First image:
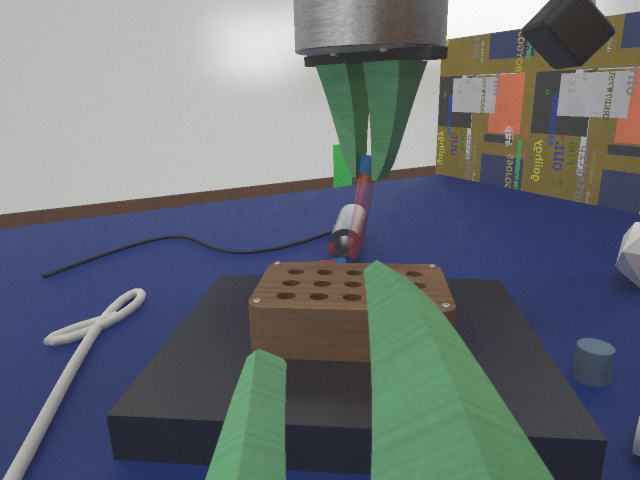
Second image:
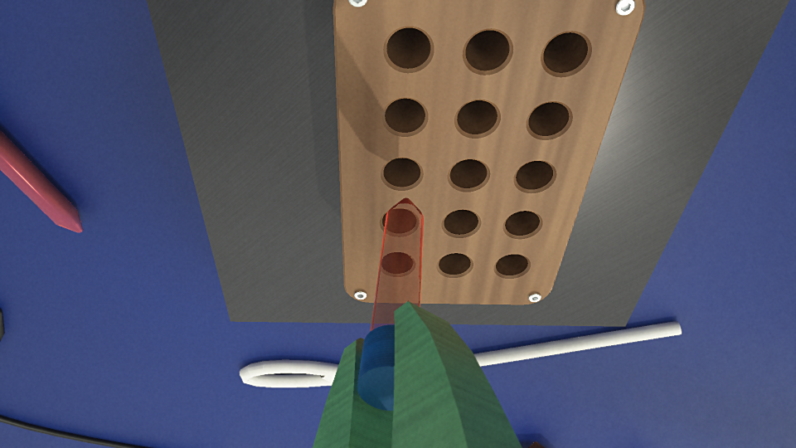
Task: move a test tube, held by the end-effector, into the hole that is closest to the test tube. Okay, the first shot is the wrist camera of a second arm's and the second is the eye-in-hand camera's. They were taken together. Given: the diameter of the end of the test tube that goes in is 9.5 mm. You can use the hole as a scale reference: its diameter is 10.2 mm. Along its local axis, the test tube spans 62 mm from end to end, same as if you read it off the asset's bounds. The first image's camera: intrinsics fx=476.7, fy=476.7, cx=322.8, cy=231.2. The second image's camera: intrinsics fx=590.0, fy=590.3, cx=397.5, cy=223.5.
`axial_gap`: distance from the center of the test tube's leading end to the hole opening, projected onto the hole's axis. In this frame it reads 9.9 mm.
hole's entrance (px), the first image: (354, 272)
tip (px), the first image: (352, 257)
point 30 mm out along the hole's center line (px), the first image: (354, 225)
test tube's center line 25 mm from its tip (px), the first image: (359, 218)
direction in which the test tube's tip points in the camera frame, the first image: [-0.16, 0.96, 0.22]
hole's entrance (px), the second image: (402, 174)
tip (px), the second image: (406, 201)
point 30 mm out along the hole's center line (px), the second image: (404, 254)
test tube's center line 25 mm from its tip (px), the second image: (401, 259)
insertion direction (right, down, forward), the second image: [-0.01, -0.69, 0.72]
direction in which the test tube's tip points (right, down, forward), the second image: [0.06, -0.55, 0.83]
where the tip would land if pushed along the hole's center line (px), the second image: (405, 177)
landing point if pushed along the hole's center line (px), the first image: (352, 272)
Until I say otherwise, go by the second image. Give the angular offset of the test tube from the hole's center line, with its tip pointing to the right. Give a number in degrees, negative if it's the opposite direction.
4
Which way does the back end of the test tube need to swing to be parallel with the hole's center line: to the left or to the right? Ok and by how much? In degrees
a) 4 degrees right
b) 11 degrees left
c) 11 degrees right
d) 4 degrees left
a
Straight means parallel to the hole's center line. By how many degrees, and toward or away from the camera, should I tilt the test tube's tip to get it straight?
10 degrees, toward the camera.
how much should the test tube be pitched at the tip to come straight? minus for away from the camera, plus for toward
+10°
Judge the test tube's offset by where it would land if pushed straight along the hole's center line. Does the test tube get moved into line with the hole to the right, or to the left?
left
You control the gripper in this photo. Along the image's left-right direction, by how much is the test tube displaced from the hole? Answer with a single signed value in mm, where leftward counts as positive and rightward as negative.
-0.9 mm
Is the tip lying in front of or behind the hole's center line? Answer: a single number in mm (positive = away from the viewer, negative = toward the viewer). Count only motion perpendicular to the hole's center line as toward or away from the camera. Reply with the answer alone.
1.2
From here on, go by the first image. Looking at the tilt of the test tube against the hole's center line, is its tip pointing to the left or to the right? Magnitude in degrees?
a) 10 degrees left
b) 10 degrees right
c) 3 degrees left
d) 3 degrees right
a
